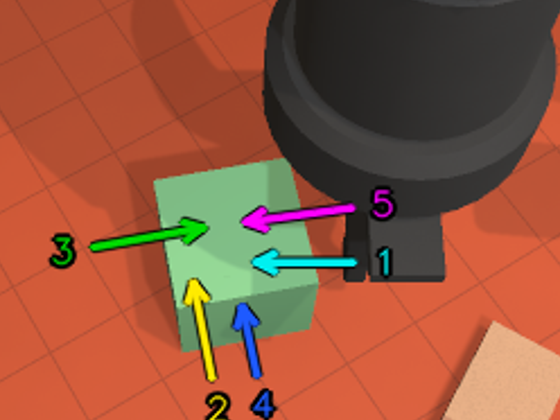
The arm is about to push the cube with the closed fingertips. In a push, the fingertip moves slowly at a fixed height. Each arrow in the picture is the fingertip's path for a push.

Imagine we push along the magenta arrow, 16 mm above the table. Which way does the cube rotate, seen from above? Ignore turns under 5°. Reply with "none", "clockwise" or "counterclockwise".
counterclockwise
